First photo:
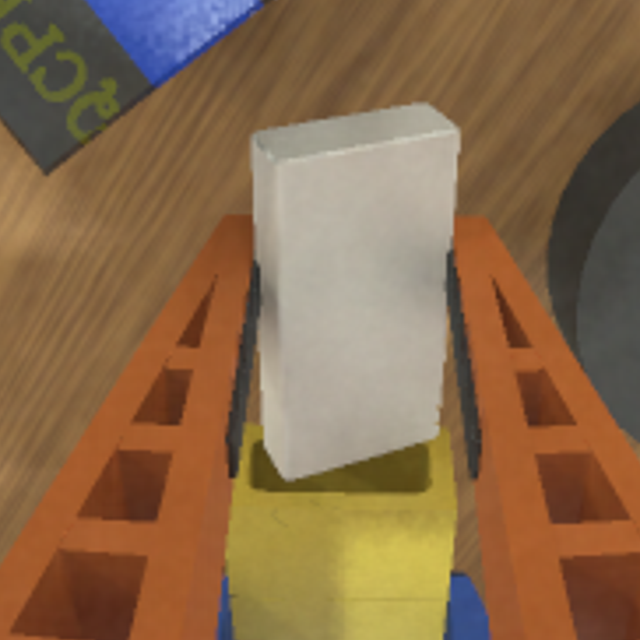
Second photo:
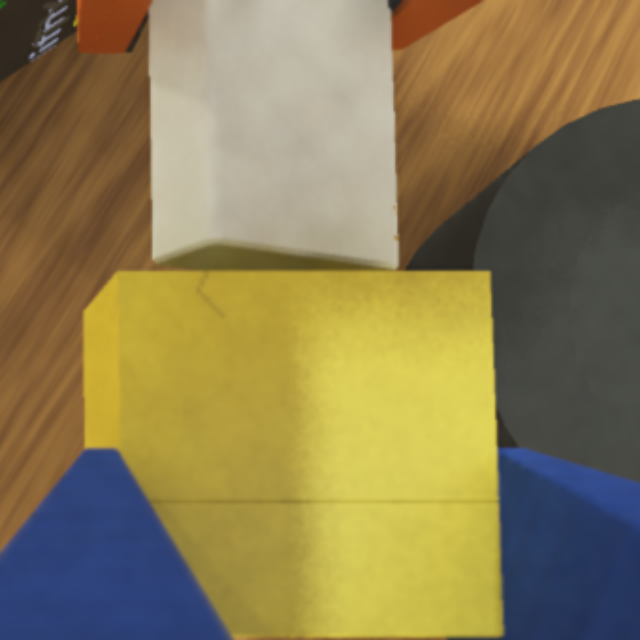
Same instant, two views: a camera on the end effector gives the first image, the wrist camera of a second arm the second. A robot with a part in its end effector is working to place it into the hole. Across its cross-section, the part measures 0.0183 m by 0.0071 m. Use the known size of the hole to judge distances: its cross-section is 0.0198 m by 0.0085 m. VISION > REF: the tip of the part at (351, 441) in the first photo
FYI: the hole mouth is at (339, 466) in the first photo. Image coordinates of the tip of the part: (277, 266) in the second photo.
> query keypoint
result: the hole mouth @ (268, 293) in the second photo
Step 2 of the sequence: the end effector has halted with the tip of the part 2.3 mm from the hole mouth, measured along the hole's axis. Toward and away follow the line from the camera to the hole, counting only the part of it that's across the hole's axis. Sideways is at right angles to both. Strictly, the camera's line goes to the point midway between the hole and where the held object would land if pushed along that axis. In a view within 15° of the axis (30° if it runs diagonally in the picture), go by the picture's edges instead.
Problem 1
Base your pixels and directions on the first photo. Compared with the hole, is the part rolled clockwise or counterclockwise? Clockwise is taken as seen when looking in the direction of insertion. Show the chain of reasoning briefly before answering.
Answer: Across its tip, its midline runs from (272, 463) to (426, 419)
Matched to the hole, that would run from (267, 439) to (436, 441)
So it's rolled about 25° counterclockwise
Answer: Counterclockwise
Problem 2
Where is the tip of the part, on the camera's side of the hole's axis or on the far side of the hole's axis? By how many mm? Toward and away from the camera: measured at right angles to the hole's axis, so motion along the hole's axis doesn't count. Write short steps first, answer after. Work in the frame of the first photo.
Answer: The first photo: tip at (351, 441), hole at (339, 466)
The second photo: tip at (277, 266), hole at (268, 293)
Let g be the gap along the axis, d the offset away from the first photo's camera, and s the offset to the right in the first photo
s ≈ 1.3 mm
In the first photo it looks 2.8 mm out along the axis: 0.73 g + 0.68 d - 0.01 s = 2.8
In the second photo it looks 1.9 mm out along the axis: 0.98 g - 0.19 d - 0.07 s = 1.9
Solving: g = 2.3 mm, d = 1.6 mm
Answer: 1.6 mm to the far side
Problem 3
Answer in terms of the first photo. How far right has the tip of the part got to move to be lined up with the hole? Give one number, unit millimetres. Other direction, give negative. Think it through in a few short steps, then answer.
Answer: Tip at (351, 441), hole at (339, 466)
Gap along the axis ≈ 2.3 mm
Pushed straight in, it lands at (351, 456)
Its miss has a component of 11.7 px right
Scale that way ≈ 9.16 px/mm
Offset = 11.7 / 9.16 = 1.3 mm
Answer: -1.3
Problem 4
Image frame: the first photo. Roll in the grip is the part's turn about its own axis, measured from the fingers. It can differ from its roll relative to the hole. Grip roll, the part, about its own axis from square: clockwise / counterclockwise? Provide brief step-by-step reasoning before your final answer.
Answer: Across its tip, its midline runs from (272, 463) to (426, 419)
Square in the fingers, that would run from (267, 439) to (436, 441)
So it's rolled about 25° counterclockwise
Answer: Counterclockwise
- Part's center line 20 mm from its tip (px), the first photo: (354, 289)
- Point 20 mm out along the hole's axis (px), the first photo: (340, 318)
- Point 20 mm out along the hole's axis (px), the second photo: (261, 26)
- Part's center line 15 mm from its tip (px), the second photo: (272, 70)
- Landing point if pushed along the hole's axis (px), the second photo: (277, 298)
